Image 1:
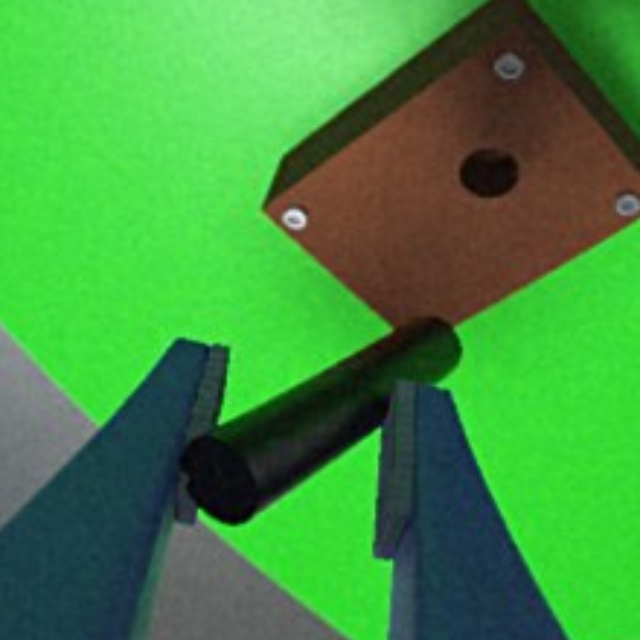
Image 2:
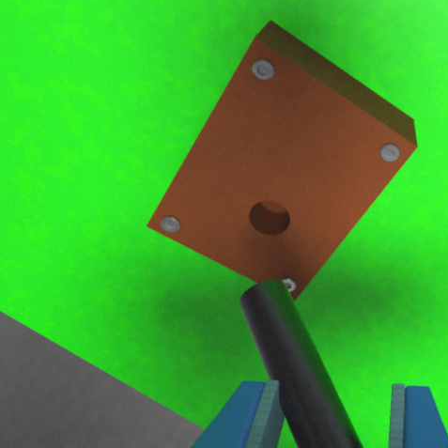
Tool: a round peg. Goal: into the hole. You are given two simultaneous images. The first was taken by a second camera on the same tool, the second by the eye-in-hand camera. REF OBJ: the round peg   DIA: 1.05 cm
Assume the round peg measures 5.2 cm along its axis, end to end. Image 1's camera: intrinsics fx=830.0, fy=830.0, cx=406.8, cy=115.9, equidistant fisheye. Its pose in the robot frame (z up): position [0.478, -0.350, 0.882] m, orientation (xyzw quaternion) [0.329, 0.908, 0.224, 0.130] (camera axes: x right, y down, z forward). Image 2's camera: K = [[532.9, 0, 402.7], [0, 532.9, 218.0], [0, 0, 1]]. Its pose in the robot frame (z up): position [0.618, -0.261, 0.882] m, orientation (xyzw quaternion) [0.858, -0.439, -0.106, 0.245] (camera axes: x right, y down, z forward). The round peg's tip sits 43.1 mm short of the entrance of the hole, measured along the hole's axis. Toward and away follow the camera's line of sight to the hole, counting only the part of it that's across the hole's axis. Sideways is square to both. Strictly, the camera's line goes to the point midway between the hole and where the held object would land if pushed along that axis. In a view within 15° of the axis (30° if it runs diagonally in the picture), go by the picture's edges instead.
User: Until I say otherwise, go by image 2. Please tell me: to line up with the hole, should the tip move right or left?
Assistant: left

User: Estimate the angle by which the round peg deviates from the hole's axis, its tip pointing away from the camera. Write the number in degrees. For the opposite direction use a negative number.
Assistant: -8

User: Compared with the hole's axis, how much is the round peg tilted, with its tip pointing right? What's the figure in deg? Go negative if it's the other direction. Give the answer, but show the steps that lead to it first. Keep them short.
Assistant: Tip at [263, 295]
30 mm back along its center line: [318, 420]
If it were straight, that would be at [228, 409]
The difference has a component of 92.2 px right
At about 5.69 px/mm, that's 92.2 / 5.69 = 16.2 mm
Its rear end leans asin(16.2 / 30) = 33° that way, so its tip points left
=> -33

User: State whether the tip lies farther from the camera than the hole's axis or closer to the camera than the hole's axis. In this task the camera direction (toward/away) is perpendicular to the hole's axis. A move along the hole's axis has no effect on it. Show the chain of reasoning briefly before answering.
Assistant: Image 2: tip at [263, 295], hole at [269, 218]
Image 1: tip at [431, 347], hole at [489, 173]
Let g be the gap along the axis, d the offset away from image 2's camera, and s the offset to the right in image 2
s ≈ 4.4 mm
In image 2 it looks 16.2 mm out along the axis: 0.54 g + 0.84 d - 0.02 s = 16.2
In image 1 it looks 27.2 mm out along the axis: 0.55 g - 0.67 d - 0.5 s = 27.2
Solving: g = 43.2 mm, d = -8.4 mm
=> closer
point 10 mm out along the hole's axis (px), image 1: [488, 203]
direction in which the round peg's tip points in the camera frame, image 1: [0.45, -0.04, 0.89]
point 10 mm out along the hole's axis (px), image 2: [263, 236]
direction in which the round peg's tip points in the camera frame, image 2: [-0.48, -0.69, 0.54]
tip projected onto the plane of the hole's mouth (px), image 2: [292, 199]
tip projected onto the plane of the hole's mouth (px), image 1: [445, 190]

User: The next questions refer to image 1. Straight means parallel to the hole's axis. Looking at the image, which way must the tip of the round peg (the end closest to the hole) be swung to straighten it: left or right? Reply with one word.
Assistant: left

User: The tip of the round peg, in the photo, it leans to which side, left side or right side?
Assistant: right
